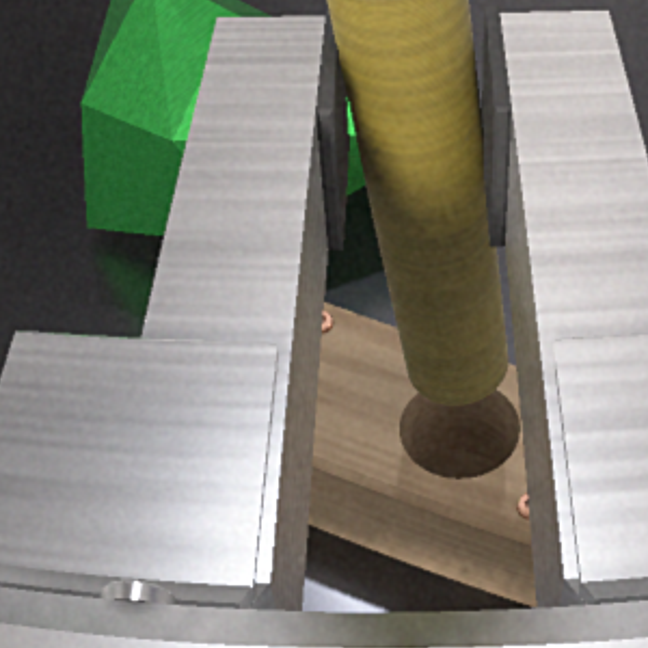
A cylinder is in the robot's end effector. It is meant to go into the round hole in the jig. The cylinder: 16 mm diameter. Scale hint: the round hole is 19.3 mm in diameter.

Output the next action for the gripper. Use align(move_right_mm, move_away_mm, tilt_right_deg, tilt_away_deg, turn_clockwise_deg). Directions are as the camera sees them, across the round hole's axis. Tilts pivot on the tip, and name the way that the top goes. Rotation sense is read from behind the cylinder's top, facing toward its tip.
align(0.6, -6.6, 6, 0, 0)
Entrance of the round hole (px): (459, 427)
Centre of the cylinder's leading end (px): (457, 363)
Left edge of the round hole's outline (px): (399, 426)
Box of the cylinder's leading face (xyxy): [407, 323, 508, 405]
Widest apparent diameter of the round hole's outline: 121 px
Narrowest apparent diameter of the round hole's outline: 99 px
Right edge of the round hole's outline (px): (520, 428)
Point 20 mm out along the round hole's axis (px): (461, 358)
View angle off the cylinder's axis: 35°
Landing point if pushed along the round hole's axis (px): (456, 394)
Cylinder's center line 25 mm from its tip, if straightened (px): (459, 264)
